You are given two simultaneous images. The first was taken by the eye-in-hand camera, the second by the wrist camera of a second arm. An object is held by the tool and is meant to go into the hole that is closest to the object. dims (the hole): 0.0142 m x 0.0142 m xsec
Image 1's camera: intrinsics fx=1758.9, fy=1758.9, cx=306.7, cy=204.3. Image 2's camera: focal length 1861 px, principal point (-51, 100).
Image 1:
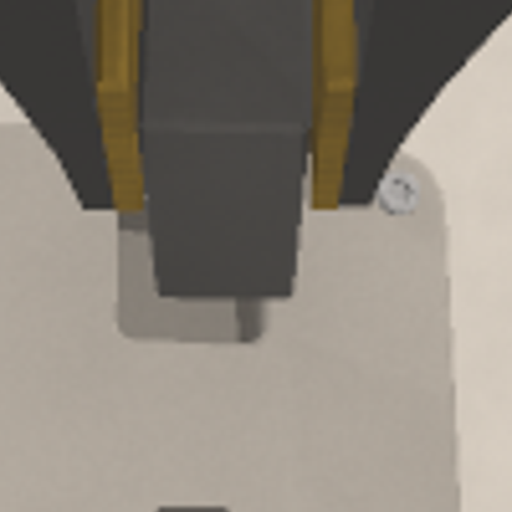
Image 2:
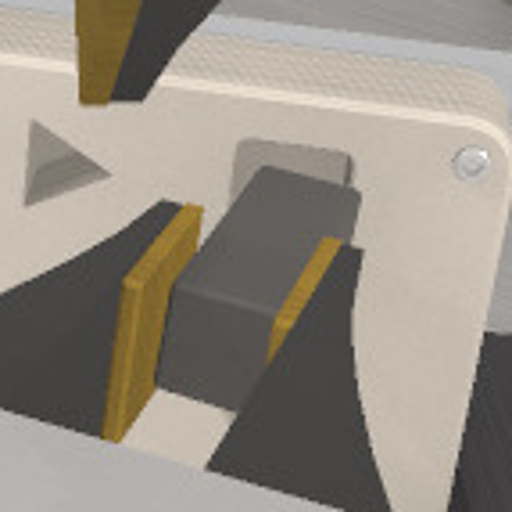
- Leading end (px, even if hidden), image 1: (226, 236)
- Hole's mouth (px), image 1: (191, 267)
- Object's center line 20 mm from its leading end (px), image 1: (226, 150)
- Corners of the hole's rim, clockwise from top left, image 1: (118, 192), (263, 200), (265, 343), (116, 338)
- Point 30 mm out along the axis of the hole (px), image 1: (261, 171)
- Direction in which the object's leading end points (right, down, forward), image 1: [-0.04, 0.37, 0.93]
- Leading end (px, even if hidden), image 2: (302, 223)
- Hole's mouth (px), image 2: (287, 200)
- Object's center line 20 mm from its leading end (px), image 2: (262, 285)
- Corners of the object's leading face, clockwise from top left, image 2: (264, 167), (358, 192), (339, 279), (247, 253)
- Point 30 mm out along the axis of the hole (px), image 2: (278, 322)
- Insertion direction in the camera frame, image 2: [0.19, -0.39, 0.90]
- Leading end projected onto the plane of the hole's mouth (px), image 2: (303, 195)
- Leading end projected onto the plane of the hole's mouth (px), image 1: (210, 258)
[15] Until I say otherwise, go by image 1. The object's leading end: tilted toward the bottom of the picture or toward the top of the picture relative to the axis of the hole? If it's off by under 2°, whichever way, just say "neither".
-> Down
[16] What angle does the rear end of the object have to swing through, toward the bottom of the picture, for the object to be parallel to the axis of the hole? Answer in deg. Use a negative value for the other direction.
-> 4
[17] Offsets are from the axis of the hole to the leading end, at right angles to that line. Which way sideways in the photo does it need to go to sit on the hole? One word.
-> left
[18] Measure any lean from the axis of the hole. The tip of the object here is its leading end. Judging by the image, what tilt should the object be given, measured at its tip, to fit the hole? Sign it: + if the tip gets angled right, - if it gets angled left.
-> -12°
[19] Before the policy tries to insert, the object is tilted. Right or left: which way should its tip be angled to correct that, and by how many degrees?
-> Left, 12 degrees
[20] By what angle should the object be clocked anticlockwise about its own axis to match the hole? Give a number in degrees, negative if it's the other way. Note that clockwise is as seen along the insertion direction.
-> 3
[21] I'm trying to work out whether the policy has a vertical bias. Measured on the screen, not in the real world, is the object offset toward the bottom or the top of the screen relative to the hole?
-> Top
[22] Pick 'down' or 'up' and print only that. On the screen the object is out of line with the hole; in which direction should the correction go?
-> down
